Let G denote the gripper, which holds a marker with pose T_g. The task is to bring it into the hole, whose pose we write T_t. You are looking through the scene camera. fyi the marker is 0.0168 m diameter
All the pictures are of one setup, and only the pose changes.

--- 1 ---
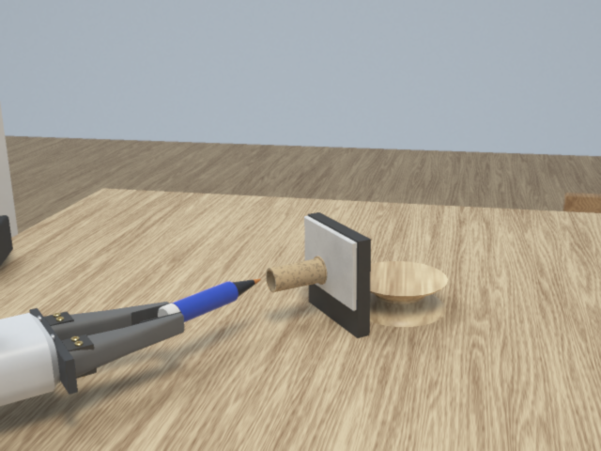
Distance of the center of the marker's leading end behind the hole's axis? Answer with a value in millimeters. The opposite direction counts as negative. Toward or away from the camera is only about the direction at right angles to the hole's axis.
+4
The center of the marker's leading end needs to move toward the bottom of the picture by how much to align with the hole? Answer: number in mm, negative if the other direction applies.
+2
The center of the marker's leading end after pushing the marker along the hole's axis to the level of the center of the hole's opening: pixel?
(268, 277)
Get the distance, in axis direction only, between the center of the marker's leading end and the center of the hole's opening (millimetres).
8 mm

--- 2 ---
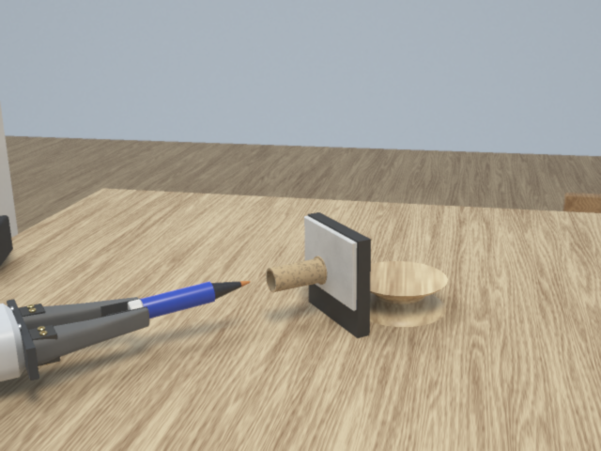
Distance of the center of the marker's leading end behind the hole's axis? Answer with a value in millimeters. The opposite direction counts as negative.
+5
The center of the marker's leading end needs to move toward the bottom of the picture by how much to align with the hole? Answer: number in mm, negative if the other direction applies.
+2
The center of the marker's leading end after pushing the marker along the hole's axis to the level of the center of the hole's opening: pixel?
(267, 278)
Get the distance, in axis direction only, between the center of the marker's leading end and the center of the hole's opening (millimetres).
16 mm
